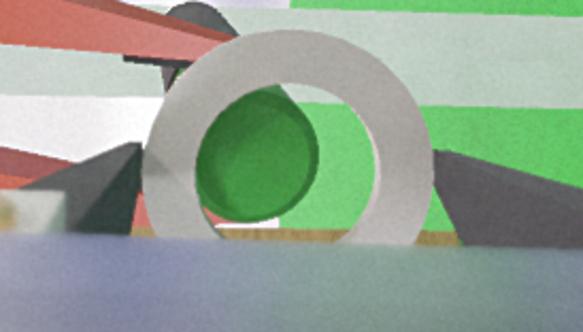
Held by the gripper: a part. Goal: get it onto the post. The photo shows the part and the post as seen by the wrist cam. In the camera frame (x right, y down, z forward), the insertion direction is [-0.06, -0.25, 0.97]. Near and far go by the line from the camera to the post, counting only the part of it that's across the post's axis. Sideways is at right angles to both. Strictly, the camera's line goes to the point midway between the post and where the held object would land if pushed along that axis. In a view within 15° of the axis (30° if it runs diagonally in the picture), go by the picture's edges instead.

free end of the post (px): [252, 161]
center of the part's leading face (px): [284, 170]
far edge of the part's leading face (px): [348, 290]
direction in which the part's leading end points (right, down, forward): [0.02, -0.17, 0.99]
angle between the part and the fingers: 5°
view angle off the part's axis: 11°
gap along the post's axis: 3 mm
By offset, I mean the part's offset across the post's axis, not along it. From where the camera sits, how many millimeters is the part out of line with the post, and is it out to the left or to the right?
4 mm, to the right
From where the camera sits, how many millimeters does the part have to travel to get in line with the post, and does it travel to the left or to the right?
4 mm, to the left
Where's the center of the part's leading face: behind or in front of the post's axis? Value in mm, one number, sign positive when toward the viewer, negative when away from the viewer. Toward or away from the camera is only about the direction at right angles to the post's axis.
-3
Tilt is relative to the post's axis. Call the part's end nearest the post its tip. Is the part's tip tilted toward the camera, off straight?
No.
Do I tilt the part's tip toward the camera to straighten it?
Yes.
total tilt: 7°
